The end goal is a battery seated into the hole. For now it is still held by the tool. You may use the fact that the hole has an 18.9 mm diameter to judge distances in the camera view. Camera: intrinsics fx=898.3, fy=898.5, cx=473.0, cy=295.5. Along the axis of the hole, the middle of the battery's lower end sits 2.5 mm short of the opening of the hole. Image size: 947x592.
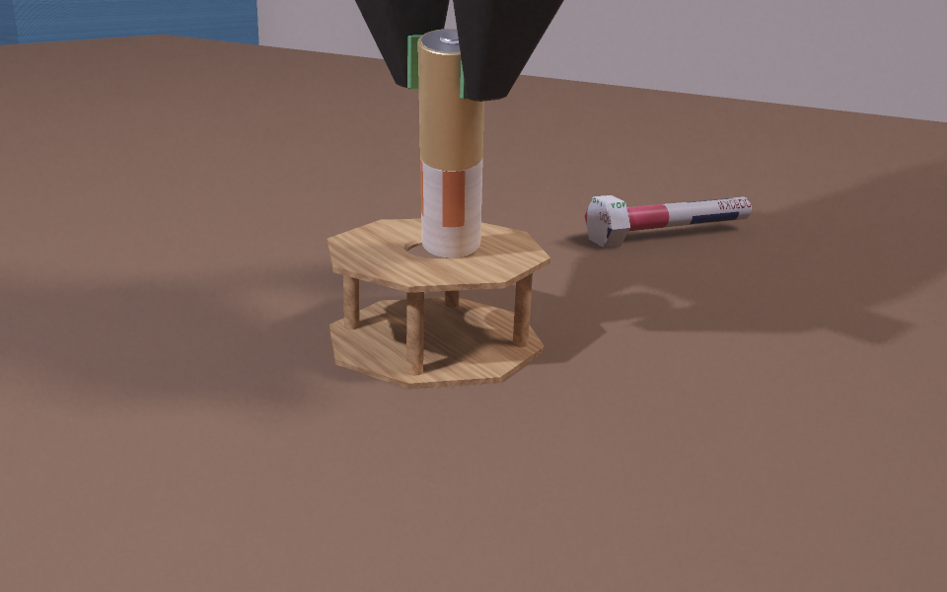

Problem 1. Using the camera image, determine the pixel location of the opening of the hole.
[437, 247]
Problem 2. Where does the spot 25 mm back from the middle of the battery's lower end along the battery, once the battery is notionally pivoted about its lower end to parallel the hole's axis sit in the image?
[453, 163]
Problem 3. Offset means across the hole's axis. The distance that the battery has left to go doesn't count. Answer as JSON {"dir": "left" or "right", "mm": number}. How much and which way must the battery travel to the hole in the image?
{"dir": "left", "mm": 4.2}
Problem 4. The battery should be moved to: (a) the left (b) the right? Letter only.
a
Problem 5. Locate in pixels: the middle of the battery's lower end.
[451, 242]
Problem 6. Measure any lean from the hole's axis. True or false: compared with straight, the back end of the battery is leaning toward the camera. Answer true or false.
true
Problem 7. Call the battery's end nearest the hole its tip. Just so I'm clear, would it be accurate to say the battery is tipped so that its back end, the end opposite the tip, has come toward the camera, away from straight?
Yes
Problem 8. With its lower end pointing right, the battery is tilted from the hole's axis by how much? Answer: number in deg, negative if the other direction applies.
1
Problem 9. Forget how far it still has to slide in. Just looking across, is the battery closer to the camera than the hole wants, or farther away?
closer
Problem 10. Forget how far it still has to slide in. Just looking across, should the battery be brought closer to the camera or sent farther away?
farther away
